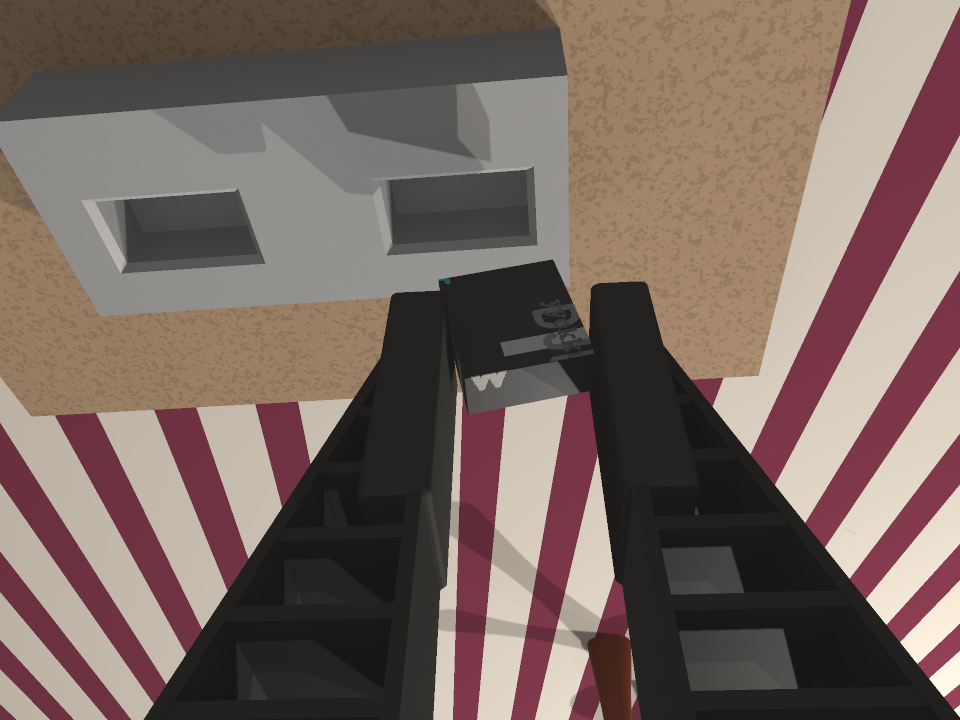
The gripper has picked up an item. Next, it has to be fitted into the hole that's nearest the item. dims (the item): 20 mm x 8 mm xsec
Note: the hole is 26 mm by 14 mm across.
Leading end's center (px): (497,287)

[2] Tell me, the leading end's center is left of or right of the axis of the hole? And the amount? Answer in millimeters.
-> 7.5 mm right

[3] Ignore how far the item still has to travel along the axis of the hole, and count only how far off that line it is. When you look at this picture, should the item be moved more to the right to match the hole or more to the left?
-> left

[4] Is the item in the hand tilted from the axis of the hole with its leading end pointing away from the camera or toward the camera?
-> Away
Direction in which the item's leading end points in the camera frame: [-0.20, -0.67, 0.72]
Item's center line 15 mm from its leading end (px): (516,343)
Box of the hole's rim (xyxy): [378, 174, 529, 249]
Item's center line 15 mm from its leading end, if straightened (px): (498,347)
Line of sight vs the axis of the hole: 33.9°
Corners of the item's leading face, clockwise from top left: (438,279), (552,259), (553,295), (442,315)

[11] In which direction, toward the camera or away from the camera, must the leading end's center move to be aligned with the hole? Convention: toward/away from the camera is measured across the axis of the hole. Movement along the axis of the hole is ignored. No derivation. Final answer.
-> Toward

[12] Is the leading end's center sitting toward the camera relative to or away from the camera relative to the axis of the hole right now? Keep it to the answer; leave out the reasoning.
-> Away
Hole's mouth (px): (456,213)
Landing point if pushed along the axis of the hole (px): (496,240)

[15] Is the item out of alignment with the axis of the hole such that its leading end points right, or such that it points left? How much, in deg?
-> 11.5° left

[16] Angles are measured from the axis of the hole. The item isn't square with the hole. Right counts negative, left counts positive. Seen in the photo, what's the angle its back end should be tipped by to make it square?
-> 11.5°

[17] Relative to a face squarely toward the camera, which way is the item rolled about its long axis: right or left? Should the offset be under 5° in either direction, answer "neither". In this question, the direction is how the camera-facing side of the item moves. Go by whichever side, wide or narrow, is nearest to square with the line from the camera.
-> Right
